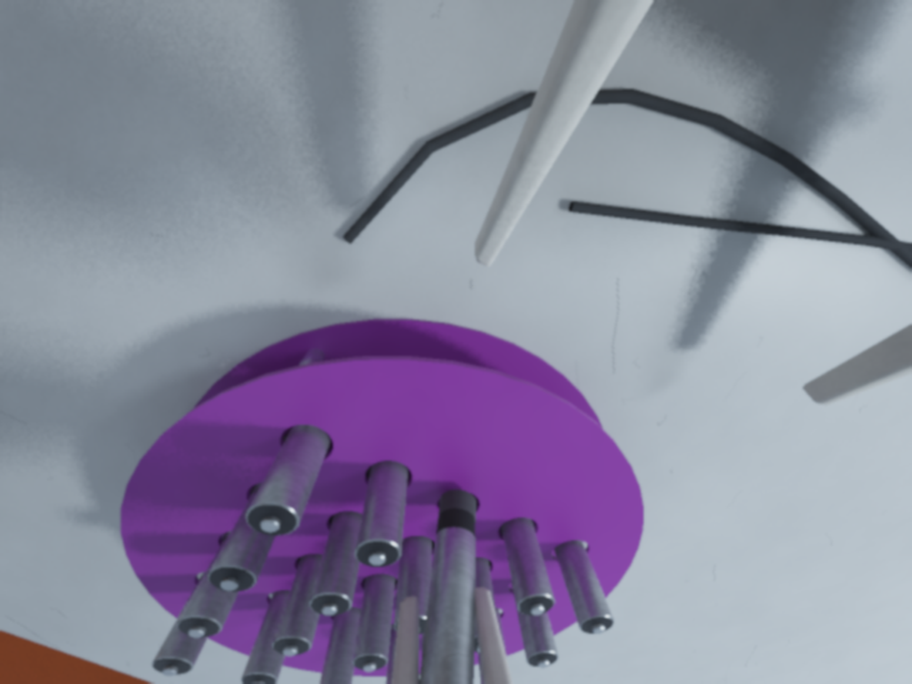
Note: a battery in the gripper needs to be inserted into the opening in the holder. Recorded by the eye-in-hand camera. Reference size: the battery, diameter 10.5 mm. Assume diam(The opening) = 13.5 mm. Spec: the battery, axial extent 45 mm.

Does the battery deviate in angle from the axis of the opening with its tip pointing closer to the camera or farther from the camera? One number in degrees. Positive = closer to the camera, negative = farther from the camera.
1
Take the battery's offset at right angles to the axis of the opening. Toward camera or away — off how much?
5.6 mm toward the camera.
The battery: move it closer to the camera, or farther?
Farther
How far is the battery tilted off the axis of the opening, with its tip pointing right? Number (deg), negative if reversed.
7
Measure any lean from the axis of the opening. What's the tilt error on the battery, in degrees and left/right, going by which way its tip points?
7° right
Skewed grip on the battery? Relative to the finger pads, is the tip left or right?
Right
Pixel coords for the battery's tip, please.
[457, 500]
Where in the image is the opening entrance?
[458, 506]
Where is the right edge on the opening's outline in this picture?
[479, 503]
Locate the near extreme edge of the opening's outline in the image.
[456, 491]
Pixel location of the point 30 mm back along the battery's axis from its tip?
[450, 625]
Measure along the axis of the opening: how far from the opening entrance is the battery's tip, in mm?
2.1 mm
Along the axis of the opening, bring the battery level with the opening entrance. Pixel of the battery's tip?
[457, 493]
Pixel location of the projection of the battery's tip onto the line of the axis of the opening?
[458, 512]
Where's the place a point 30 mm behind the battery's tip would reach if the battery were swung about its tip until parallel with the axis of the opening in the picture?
[467, 623]
